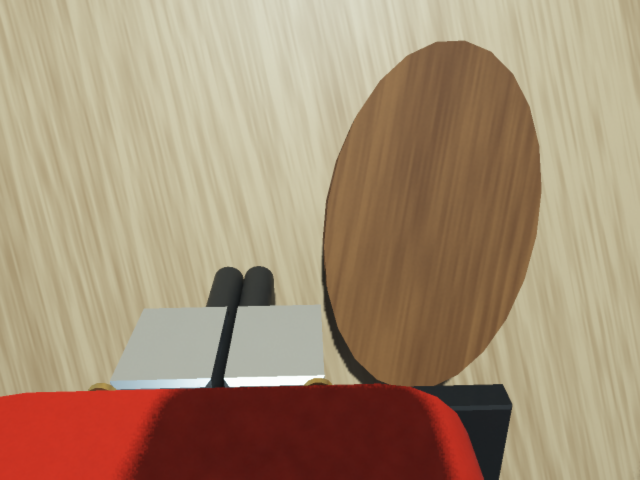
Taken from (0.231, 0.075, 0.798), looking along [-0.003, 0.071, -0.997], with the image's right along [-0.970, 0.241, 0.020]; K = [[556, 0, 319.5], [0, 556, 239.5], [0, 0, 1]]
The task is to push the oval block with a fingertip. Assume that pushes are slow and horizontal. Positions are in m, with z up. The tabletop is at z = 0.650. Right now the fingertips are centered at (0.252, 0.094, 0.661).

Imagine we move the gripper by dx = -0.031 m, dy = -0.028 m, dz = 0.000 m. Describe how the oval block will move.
It slides, and turns clockwise by about 15° (seen from above).
